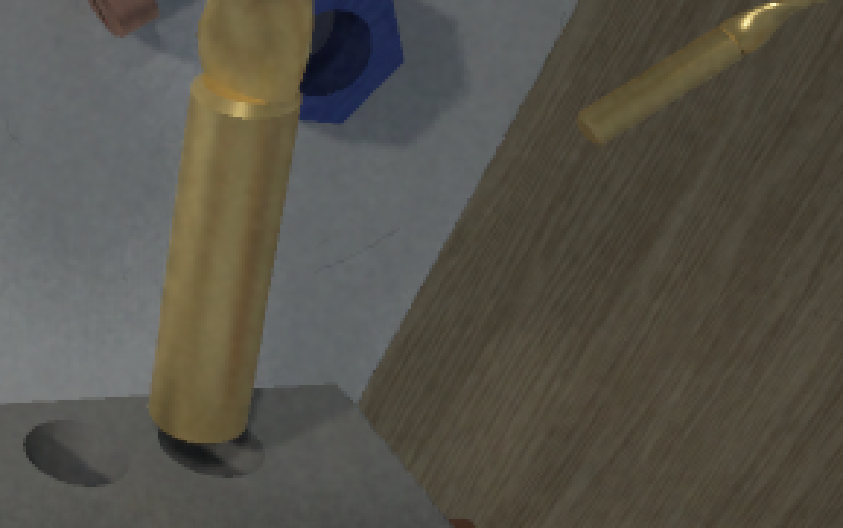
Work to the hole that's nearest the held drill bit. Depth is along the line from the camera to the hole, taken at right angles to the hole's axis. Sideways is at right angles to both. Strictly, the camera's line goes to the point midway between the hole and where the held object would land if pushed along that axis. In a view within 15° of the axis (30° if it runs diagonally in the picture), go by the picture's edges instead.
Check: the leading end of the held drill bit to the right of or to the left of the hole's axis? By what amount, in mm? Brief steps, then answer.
Leading end at [196, 420], hole at [210, 444]
Gap along the axis ≈ 2.6 mm
Pushed straight in, it lands at [189, 446]
Its miss has a component of 19.7 px to the left
Scale that way ≈ 13.85 px/mm
Offset = 19.7 / 13.85 = 1.4 mm
Final answer: Left, 1.4 mm
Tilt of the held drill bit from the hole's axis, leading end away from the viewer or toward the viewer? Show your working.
If it were straight, the held drill bit would be seen about 55° from end-on
It's seen about 52° from end-on
Its tail end leans 55 - 52 = 3° toward the viewer, so its leading end points away from the viewer
Final answer: Away
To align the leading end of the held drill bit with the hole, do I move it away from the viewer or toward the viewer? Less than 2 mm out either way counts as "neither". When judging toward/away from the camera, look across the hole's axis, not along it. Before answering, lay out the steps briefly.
Leading end at [196, 420], hole at [210, 444]
Gap along the axis ≈ 2.6 mm
Pushed straight in, it lands at [189, 446]
Its miss has a component of 8.2 px toward the viewer
Scale that way ≈ 7.64 px/mm
Offset = 8.2 / 7.64 = 1.1 mm
Final answer: neither
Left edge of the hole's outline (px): [158, 430]
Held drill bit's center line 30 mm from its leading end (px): [248, 74]
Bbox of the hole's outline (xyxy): [157, 412, 264, 477]
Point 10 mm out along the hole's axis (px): [236, 338]
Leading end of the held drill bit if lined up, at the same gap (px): [217, 417]
